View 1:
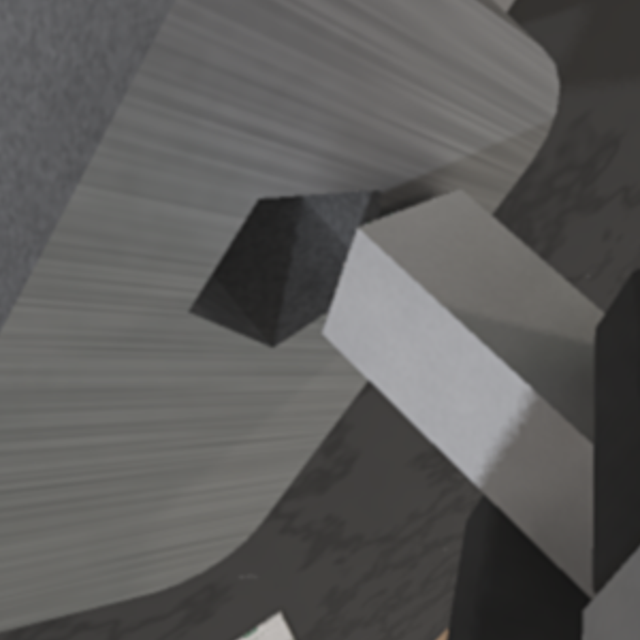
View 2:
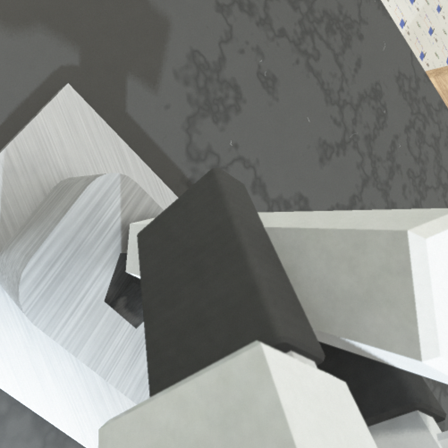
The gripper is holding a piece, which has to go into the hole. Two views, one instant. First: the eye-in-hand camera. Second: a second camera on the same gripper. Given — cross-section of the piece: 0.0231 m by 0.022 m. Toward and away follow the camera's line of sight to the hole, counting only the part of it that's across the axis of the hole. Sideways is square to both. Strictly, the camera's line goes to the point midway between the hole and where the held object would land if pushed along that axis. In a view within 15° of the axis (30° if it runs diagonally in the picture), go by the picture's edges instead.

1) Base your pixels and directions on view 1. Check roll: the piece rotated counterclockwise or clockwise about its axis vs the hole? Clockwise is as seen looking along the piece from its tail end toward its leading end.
Counterclockwise
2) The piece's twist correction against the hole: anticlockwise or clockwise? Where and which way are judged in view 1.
The twist correction is clockwise.
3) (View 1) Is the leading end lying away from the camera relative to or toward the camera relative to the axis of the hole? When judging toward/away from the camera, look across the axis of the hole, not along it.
Away
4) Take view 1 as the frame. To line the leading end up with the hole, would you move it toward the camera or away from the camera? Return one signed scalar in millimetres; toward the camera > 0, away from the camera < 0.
8.4
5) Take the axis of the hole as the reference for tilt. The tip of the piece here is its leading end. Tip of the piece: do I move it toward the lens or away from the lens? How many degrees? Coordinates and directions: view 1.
Toward the lens, 2°
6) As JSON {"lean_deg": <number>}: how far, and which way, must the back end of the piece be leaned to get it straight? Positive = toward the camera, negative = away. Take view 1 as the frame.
{"lean_deg": -2}
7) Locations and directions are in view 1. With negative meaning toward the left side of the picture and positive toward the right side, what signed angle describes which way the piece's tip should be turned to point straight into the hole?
+5°
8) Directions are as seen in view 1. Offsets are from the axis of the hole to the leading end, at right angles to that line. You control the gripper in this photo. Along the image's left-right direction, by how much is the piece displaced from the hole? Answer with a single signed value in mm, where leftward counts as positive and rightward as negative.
-8.6 mm
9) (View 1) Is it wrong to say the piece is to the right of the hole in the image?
No
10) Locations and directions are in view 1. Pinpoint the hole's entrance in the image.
[299, 268]
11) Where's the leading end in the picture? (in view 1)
[398, 267]
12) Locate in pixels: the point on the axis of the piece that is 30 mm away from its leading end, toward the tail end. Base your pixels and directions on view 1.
[573, 429]
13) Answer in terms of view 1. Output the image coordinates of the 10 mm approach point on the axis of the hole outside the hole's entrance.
[353, 331]
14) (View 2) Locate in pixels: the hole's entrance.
[138, 286]
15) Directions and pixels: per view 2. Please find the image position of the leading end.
[153, 249]
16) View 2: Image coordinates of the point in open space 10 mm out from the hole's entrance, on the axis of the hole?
[156, 294]
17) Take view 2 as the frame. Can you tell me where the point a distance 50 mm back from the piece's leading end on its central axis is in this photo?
[282, 269]
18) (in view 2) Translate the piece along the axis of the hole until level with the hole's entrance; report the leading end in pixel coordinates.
[149, 248]
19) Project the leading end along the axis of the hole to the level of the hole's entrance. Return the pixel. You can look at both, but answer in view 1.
[387, 255]
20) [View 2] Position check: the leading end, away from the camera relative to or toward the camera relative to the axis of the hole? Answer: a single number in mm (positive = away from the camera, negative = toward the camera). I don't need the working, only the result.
0.4
